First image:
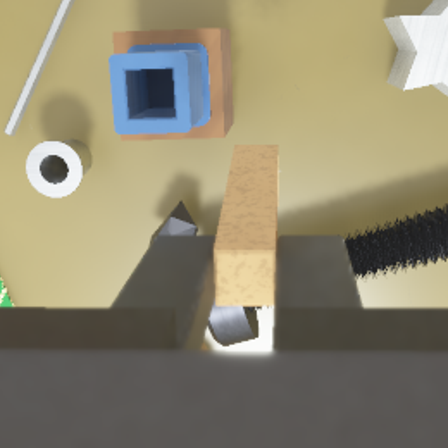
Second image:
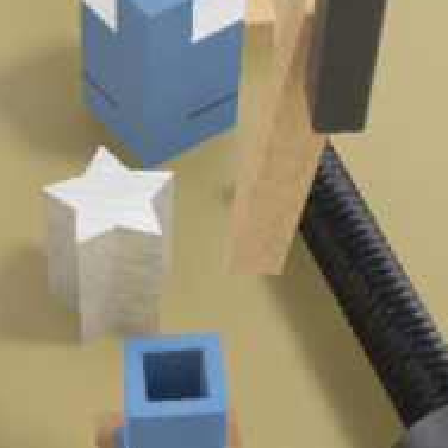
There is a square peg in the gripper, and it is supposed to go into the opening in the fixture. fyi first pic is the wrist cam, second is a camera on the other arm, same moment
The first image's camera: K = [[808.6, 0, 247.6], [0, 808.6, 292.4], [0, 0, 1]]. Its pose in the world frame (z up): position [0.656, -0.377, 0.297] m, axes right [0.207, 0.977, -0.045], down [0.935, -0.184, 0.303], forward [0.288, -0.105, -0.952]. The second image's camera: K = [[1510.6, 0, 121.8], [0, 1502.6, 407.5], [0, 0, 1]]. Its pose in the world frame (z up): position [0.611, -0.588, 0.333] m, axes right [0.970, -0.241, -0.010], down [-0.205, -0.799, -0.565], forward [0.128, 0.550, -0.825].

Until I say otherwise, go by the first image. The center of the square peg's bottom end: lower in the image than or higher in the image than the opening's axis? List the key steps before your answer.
Leading end at [256, 164], opening at [150, 93]
Gap along the axis ≈ 3.8 mm
Pushed straight in, it lands at [257, 162]
Its miss has a component of 68.3 px toward the bottom of the picture
Scale that way ≈ 3.84 px/mm
Offset = 68.3 / 3.84 = 17.8 mm
Answer: lower

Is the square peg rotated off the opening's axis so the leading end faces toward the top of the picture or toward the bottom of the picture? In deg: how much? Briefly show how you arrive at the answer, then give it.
Leading end at [256, 164]
50 mm back along its center line: [249, 236]
If it were straight, that would be at [248, 202]
The difference has a component of 34.6 px toward the bottom of the picture
At about 4.79 px/mm, that's 34.6 / 4.79 = 7.2 mm
Its rear end leans asin(7.2 / 50) = 8° that way, so its leading end points toward the top of the picture
Answer: up, 8 degrees

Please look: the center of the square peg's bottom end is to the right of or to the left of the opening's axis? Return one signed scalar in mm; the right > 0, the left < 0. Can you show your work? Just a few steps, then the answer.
Leading end at [256, 164], opening at [150, 93]
Gap along the axis ≈ 3.8 mm
Pushed straight in, it lands at [257, 162]
Its miss has a component of 105.8 px to the right
Scale that way ≈ 3.78 px/mm
Offset = 105.8 / 3.78 = 28.0 mm
Answer: 28.0

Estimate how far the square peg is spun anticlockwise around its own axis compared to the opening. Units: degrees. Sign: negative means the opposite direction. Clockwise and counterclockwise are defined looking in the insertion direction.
-1
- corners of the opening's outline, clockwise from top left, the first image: [124, 69], [172, 68], [175, 117], [128, 119]
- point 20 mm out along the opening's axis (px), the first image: [136, 99]
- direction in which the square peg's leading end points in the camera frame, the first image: [0.04, -0.44, 0.90]
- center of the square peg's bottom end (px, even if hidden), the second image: [251, 254]
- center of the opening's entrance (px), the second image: [174, 374]
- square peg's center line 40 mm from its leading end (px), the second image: [293, 119]
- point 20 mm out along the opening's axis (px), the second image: [176, 314]
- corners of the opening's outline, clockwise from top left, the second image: [141, 351], [202, 347], [208, 397], [146, 400]
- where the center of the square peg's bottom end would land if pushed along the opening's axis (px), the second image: [250, 266]

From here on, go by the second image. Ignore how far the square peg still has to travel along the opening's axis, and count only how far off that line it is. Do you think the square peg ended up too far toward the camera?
No
